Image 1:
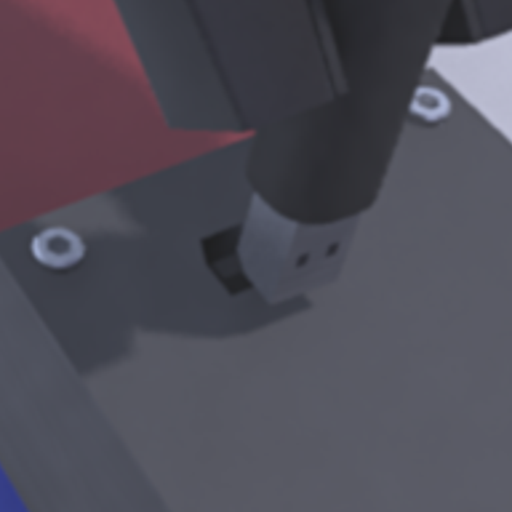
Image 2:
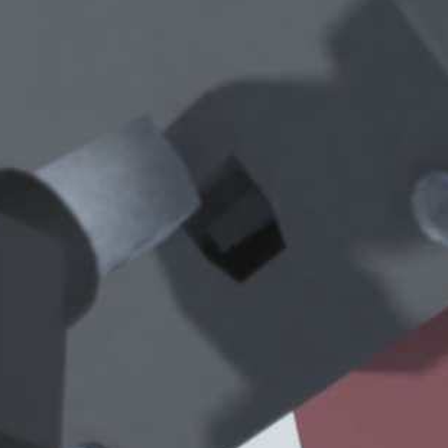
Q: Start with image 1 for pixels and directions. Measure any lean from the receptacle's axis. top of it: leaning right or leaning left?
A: right

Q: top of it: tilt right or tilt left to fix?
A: left

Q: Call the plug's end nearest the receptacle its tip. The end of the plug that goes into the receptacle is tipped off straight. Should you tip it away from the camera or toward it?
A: away

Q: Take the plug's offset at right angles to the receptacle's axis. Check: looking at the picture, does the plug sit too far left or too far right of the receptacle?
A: Too far right

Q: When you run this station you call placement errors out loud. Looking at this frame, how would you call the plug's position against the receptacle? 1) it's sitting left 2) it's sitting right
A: 2

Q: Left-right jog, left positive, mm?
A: 3.8 mm

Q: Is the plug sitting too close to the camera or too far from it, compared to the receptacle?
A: Too close

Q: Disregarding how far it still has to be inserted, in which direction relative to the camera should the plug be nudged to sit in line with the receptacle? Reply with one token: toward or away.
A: away

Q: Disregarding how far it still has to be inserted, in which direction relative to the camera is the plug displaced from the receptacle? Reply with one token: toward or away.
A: toward
